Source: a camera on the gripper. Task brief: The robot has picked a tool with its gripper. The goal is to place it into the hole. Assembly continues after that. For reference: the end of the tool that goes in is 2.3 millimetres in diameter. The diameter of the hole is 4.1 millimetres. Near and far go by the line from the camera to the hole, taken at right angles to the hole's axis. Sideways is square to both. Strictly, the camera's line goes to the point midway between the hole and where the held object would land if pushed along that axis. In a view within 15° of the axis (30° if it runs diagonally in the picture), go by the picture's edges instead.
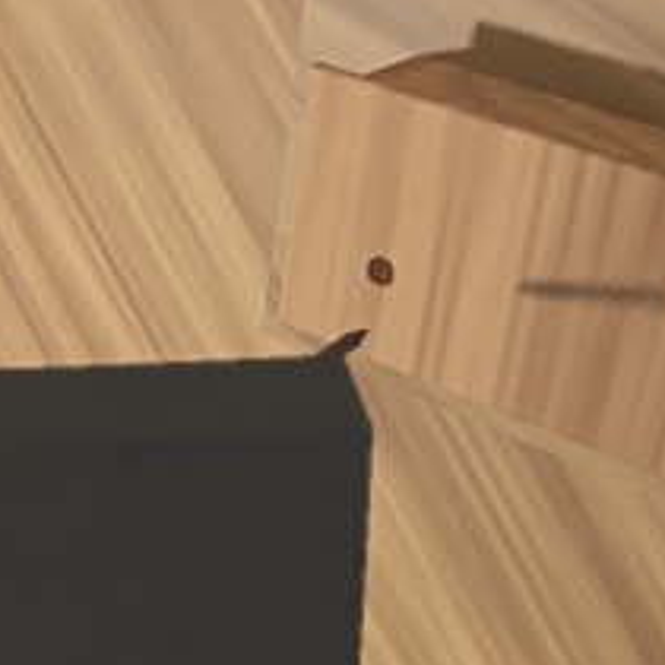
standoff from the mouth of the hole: 17.7 mm
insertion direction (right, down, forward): [0.62, -0.22, 0.75]
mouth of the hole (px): [380, 272]
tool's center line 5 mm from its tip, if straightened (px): [345, 343]
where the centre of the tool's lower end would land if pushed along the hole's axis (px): [438, 286]
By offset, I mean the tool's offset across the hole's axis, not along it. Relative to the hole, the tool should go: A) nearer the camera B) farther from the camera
B
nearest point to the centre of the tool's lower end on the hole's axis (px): [306, 314]
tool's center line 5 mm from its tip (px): [345, 344]
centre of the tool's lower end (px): [367, 330]
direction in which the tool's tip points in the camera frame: [0.62, -0.25, 0.74]
